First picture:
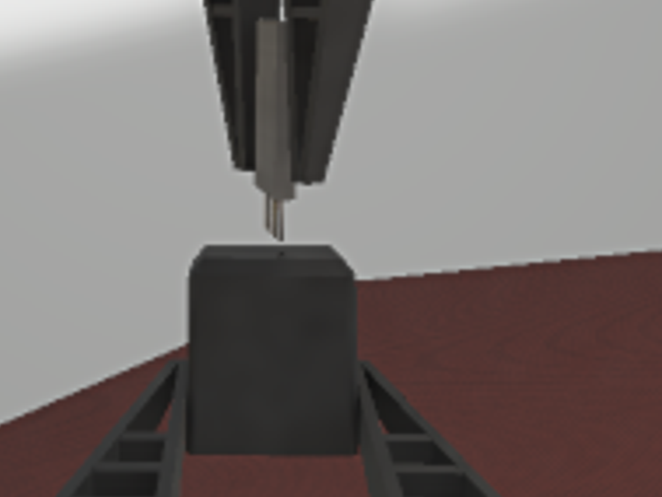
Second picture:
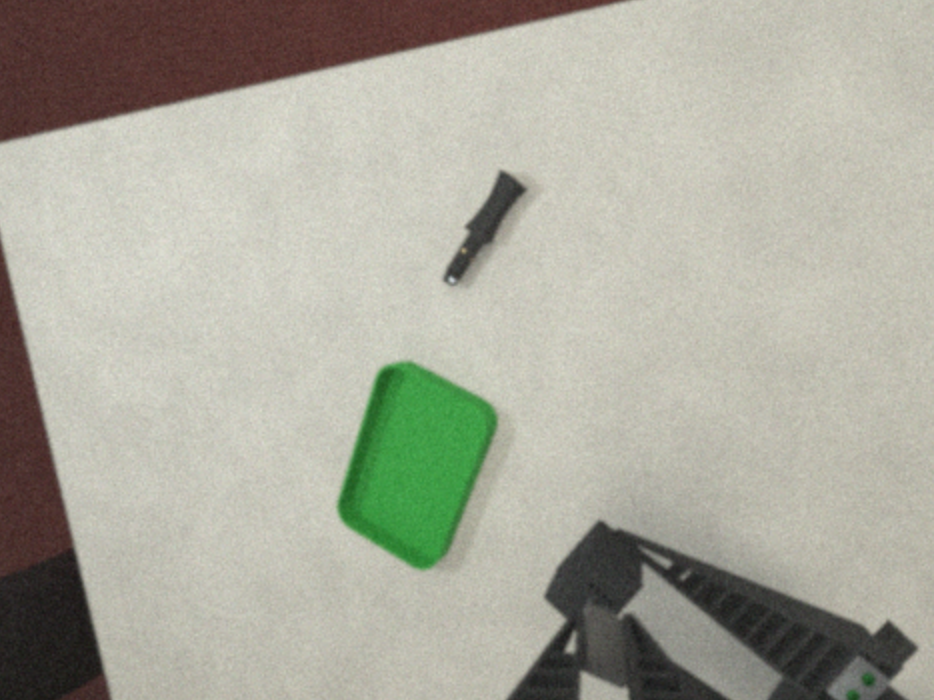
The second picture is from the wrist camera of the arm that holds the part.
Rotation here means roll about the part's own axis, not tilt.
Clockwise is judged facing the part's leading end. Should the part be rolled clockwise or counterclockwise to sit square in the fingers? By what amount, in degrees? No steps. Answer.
clockwise, 24 deg
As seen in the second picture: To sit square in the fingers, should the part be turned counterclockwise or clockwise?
counterclockwise
